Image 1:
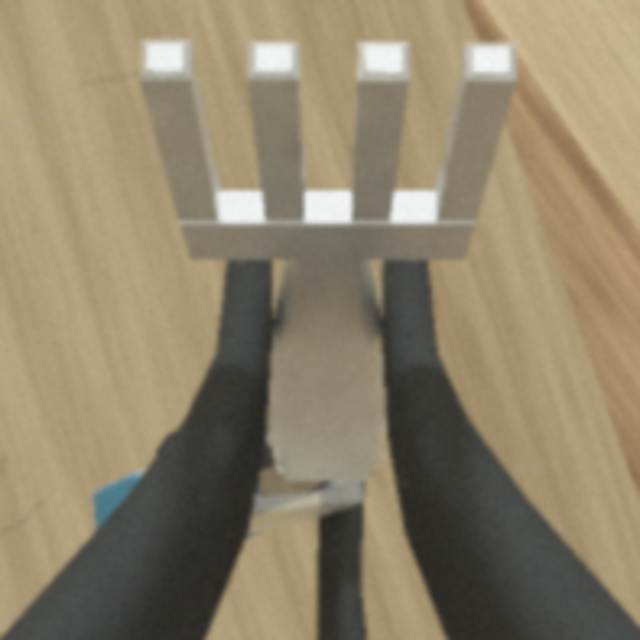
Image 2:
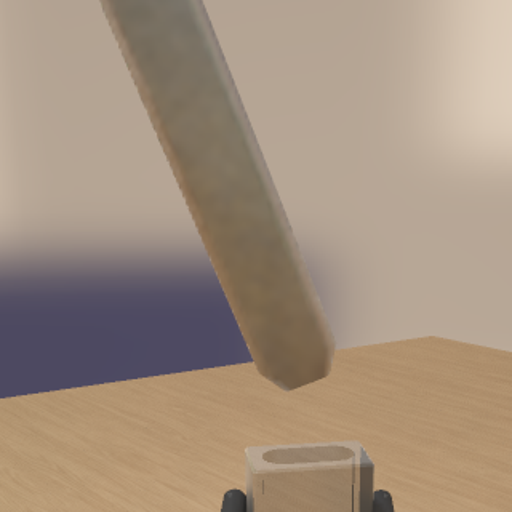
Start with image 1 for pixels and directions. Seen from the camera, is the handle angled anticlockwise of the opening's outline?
No
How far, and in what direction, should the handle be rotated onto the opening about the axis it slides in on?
8 degrees counterclockwise
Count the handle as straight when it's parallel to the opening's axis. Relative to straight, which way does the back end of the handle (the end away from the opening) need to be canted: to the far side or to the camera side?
Far side
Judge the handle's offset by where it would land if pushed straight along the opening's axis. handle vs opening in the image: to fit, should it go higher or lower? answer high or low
high
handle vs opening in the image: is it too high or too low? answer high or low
low
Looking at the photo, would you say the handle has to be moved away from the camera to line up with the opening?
Yes
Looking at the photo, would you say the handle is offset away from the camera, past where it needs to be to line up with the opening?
No
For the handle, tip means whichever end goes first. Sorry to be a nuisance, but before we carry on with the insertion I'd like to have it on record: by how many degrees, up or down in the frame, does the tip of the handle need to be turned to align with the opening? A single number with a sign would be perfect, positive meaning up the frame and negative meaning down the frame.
+7°
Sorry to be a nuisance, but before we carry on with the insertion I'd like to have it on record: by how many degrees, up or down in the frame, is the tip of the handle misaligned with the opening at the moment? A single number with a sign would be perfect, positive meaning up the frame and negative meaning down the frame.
-7°
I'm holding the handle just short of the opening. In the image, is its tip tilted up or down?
Down
